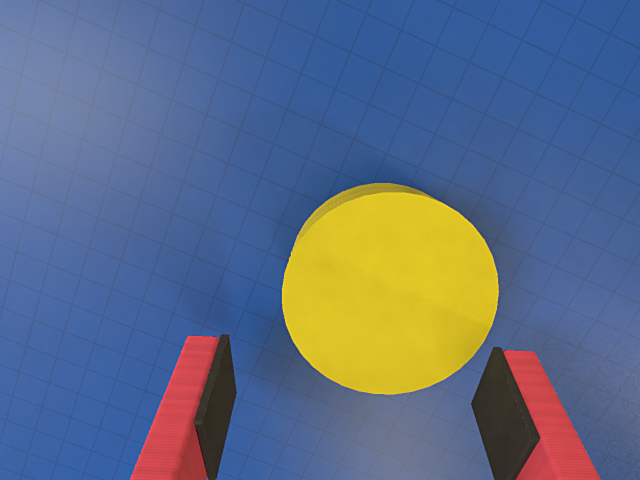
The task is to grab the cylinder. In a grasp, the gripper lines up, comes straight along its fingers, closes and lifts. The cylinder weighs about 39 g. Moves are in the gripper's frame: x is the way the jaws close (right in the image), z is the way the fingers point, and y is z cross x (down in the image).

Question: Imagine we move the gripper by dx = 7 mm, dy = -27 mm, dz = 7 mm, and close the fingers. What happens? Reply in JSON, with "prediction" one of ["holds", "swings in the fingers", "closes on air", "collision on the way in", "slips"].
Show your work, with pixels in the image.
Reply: Open fingertips: (259, 268) and (531, 280)
Their height above the table: 20 mm
Way in: clear.
The fingers overlap it by 4 mm from their tips.
Width at the pads: 51 mm
Once gripped, the pads press on it head-on.
Weight: about 39 g
Center of mass: (383, 285)
The pads can hold that.
Answer: {"prediction": "holds"}

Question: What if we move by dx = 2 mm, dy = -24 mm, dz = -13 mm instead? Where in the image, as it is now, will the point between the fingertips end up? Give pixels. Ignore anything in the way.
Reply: (377, 346)
